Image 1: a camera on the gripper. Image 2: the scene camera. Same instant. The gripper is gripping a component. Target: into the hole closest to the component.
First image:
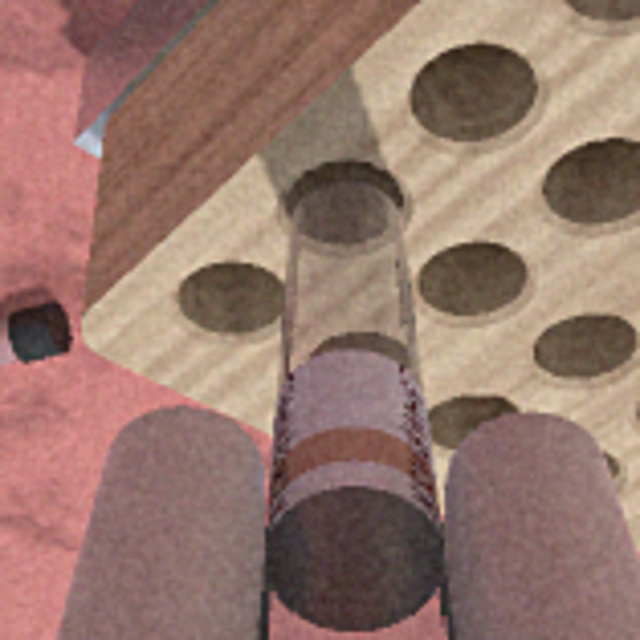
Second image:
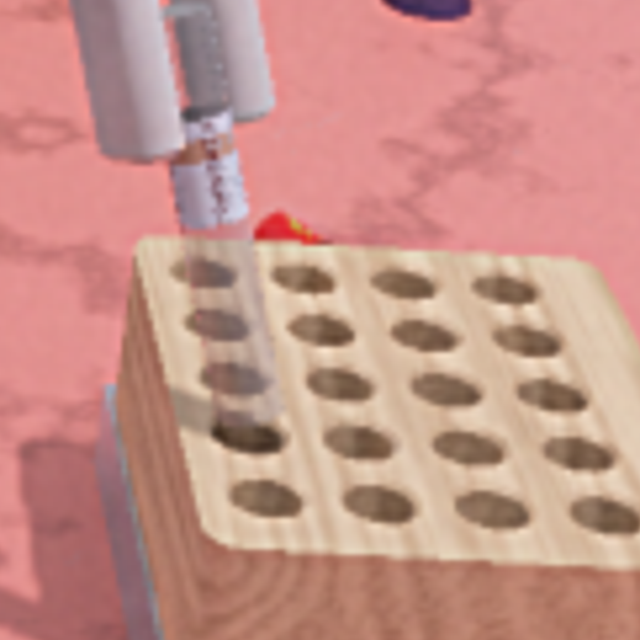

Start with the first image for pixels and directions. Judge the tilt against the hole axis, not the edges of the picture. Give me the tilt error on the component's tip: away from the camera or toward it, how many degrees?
Away from the camera, 22°
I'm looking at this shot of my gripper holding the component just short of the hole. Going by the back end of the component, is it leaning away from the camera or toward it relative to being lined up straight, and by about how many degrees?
Toward the camera, 22°
